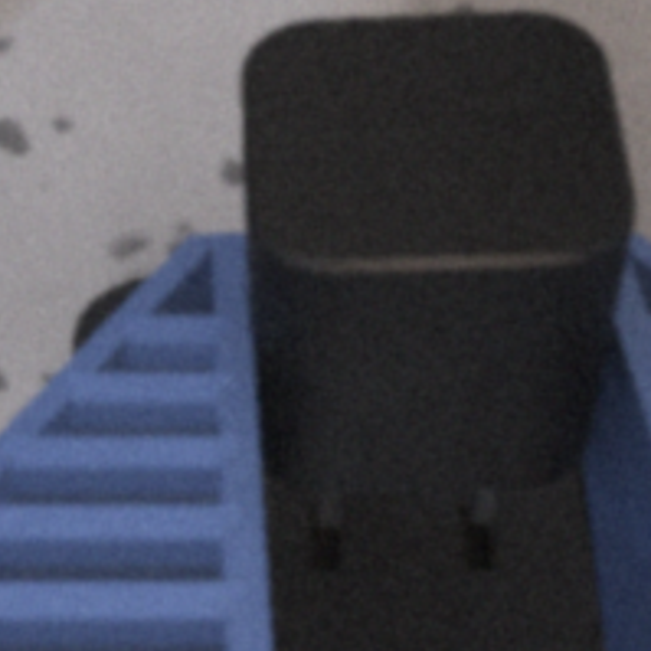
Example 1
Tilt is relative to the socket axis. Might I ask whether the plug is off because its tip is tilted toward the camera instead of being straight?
No
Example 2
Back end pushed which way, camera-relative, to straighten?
Away from the camera.
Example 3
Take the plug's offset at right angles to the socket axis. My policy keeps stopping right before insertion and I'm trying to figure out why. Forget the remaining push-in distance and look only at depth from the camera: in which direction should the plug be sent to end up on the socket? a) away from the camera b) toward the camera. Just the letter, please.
b
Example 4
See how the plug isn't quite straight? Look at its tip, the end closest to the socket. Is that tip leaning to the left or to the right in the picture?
Right
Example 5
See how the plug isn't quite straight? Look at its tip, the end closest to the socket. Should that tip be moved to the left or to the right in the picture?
Left
